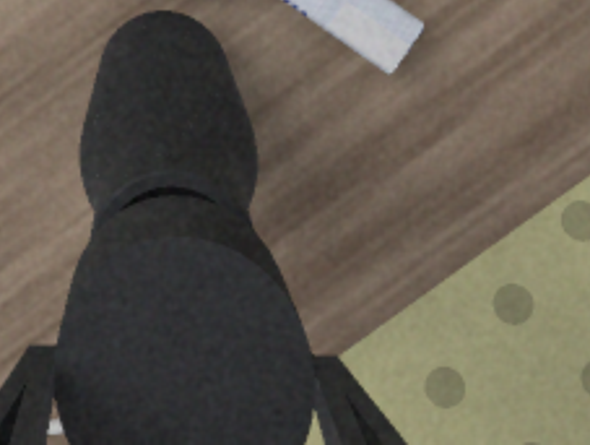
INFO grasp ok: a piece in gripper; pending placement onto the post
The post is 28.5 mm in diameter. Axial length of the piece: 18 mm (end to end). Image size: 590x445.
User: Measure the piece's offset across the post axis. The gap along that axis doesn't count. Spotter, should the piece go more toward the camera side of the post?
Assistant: Yes
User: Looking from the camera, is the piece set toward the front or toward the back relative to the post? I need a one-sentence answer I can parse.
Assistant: It is set toward the back.
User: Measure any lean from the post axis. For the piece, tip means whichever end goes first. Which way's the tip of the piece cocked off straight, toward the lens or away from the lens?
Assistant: Away
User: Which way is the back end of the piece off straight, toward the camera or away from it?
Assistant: Toward the camera, by 7°.
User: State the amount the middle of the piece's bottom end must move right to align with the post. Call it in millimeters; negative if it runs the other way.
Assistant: -0.3
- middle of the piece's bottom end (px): (178, 313)
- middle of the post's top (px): (173, 258)
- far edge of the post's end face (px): (178, 342)
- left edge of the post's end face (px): (91, 259)
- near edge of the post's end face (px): (168, 174)
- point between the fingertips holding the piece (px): (181, 366)
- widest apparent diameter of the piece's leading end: 244 px
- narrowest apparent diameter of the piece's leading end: 220 px
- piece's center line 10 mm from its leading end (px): (180, 346)
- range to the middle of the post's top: 14.9 cm
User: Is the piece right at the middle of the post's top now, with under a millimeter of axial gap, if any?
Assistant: no
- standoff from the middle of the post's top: 13.8 mm
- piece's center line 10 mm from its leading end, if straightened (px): (180, 356)
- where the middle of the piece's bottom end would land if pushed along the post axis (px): (175, 265)
